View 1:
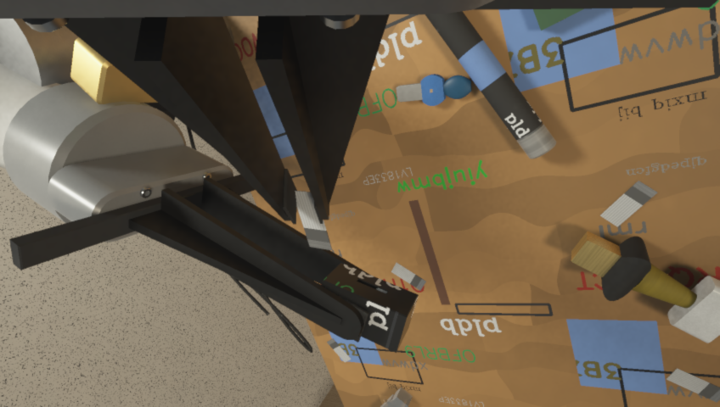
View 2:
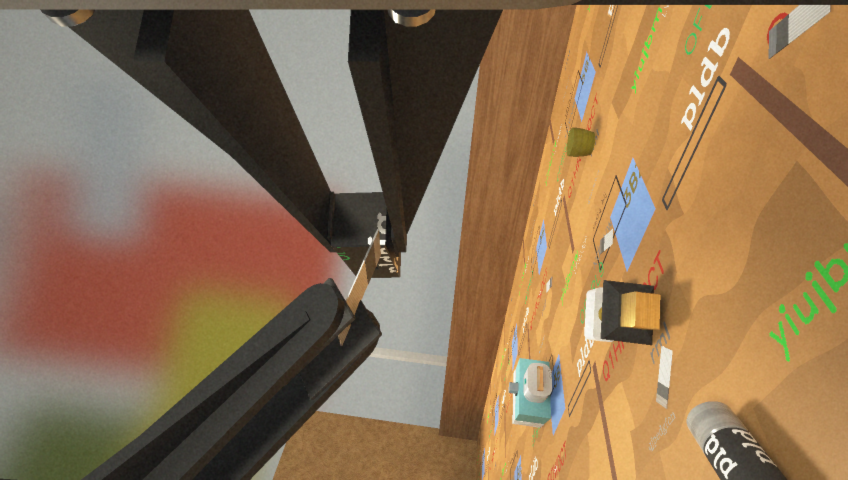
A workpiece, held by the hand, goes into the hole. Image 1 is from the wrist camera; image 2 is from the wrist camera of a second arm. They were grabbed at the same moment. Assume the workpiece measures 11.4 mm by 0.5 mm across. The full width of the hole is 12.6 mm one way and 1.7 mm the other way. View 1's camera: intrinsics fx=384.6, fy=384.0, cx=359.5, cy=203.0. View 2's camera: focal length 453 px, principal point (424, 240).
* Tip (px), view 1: (320, 248)
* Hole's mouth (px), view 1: (372, 285)
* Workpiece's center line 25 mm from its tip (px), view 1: (305, 197)
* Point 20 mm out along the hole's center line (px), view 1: (382, 241)
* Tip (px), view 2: (379, 242)
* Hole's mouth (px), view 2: (372, 263)
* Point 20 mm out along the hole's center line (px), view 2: (369, 325)
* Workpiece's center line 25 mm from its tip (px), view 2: (343, 324)
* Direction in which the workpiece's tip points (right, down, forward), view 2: [0.28, -0.77, 0.58]
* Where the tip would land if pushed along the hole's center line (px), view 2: (379, 233)
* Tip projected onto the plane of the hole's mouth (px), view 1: (320, 253)
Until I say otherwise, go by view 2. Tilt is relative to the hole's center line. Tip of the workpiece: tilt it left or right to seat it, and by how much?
Left by 18°
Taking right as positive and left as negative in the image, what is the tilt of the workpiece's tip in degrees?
18°
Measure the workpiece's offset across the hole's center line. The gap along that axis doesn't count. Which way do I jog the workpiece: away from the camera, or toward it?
away
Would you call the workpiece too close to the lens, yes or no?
Yes
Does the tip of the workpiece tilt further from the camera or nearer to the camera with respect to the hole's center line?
Further
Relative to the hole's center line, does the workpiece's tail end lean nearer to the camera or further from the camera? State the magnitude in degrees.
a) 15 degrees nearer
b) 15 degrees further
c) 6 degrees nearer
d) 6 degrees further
a
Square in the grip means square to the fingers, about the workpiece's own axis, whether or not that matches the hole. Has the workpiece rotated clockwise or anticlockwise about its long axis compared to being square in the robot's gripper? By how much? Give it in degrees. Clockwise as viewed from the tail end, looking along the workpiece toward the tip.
Clockwise, 29 degrees
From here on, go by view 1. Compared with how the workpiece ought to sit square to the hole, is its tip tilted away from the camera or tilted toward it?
Away from the camera
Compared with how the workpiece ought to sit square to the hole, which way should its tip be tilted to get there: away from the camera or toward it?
Toward it
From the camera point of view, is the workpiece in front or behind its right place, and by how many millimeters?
Behind, 15.7 mm
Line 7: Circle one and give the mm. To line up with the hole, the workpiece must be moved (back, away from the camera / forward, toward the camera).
Forward, toward the camera, 15.7 mm
